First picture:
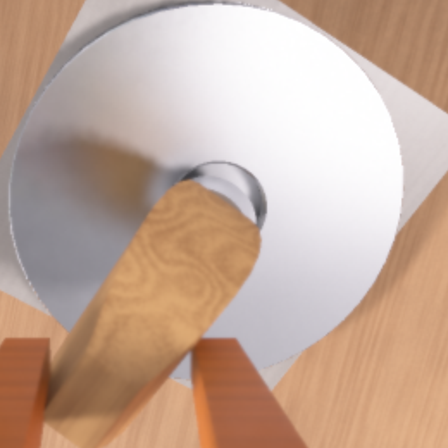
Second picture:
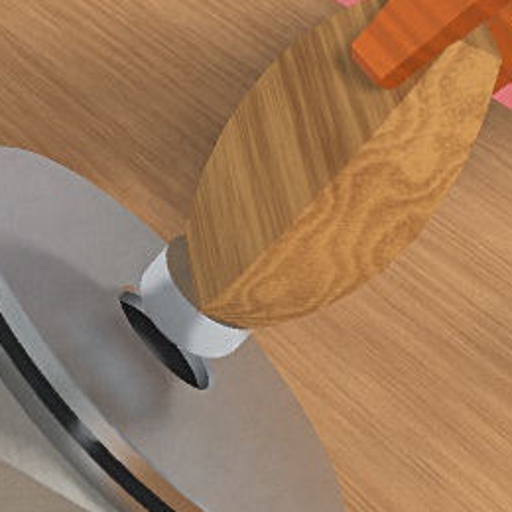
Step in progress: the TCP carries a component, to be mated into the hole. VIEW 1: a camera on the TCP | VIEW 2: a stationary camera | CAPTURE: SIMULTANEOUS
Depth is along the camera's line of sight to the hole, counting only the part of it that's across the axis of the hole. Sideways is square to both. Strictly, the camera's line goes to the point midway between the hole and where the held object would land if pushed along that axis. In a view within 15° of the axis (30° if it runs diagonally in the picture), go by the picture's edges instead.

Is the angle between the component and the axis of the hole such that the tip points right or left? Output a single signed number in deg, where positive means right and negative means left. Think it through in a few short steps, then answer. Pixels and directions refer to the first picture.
Tip at [211, 218]
50 mm back along its center line: [147, 314]
If it were straight, that would be at [243, 312]
The difference has a component of 90.8 px left
At about 5.54 px/mm, that's 90.8 / 5.54 = 16.4 mm
Its rear end leans asin(16.4 / 50) = 19° that way, so its tip points right
Answer: 19
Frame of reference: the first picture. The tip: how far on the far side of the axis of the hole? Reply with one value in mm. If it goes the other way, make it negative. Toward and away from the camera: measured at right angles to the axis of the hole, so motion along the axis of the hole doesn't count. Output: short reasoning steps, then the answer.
The first picture: tip at [211, 218], hole at [215, 210]
The second picture: tip at [187, 311], hole at [167, 337]
Let g be the gap along the axis, d the offset away from the first picture's camera, and s the offset to the right in the first picture
s ≈ -1.8 mm
In the first picture it looks 1.3 mm out along the axis: 0.34 g + 0.94 d + 0.01 s = 1.3
In the second picture it looks 6.2 mm out along the axis: 0.95 g + 0.01 d + 0.31 s = 6.2
Solving: g = 7.1 mm, d = -1.2 mm
Answer: -1.2
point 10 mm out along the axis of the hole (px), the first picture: [221, 224]
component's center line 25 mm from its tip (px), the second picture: [265, 229]
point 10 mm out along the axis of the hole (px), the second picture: [205, 304]
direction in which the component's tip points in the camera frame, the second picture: [-0.44, 0.66, 0.61]
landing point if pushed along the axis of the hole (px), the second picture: [161, 335]
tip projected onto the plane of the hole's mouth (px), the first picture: [207, 209]
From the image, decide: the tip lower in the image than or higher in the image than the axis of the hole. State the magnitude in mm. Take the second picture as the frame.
1.1 mm higher
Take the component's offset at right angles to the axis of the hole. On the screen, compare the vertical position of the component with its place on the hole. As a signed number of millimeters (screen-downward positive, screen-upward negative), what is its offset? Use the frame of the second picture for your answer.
-1.1 mm
